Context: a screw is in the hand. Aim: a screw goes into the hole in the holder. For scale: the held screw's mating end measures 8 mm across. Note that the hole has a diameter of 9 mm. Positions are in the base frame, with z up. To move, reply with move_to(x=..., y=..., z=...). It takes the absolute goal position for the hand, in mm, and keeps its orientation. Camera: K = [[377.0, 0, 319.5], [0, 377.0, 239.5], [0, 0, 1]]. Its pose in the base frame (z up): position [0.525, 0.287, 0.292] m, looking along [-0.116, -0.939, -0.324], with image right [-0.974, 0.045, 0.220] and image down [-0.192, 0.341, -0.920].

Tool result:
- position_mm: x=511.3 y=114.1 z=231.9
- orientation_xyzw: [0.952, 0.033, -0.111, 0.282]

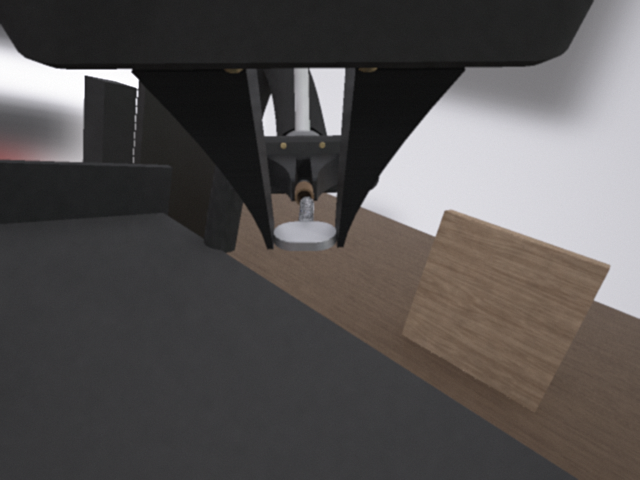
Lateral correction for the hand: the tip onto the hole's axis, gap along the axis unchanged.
move_to(x=512.7, y=114.1, z=231.4)
